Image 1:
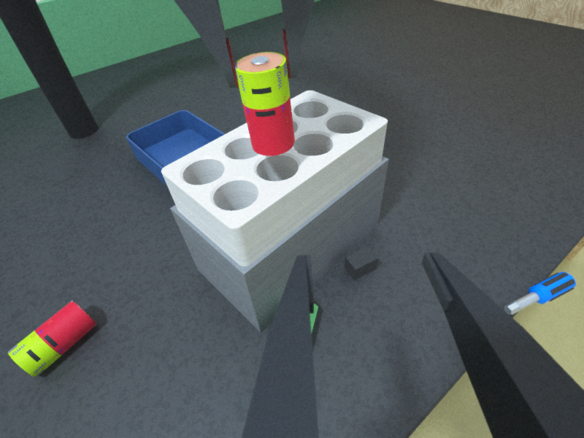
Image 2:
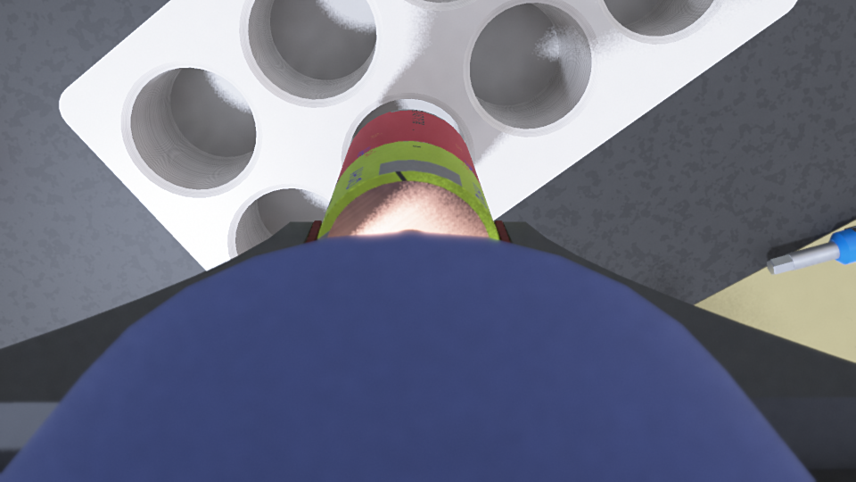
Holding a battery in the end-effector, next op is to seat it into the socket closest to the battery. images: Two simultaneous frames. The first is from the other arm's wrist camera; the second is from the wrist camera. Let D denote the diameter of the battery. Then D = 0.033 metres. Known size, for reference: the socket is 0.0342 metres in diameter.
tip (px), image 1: (273, 143)
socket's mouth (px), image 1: (277, 165)
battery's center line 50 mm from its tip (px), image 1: (262, 78)
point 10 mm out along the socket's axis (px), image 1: (275, 155)
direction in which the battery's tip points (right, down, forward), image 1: [0.10, 0.69, 0.72]
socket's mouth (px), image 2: (408, 160)
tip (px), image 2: (408, 173)
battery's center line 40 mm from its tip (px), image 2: (408, 223)
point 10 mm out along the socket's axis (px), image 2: (409, 169)
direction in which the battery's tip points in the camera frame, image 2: [-0.03, -0.35, 0.94]
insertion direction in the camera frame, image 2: [-0.06, -0.35, 0.94]
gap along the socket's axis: 20.2 mm
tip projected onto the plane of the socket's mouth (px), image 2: (406, 154)
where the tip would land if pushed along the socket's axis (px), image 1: (276, 164)

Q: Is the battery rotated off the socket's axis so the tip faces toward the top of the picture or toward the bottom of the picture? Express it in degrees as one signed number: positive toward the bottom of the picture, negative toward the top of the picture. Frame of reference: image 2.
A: 0

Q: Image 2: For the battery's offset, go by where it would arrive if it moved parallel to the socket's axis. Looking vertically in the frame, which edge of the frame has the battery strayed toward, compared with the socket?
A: The top edge

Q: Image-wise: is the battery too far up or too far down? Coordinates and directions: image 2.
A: Too far up

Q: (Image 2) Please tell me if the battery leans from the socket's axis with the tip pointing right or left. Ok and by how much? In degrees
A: right, 2°

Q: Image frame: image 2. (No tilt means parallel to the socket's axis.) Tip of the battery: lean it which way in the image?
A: Left

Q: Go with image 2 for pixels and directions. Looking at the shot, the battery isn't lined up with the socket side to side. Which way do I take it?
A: Right

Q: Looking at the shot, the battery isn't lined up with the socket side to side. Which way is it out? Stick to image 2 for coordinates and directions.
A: Left
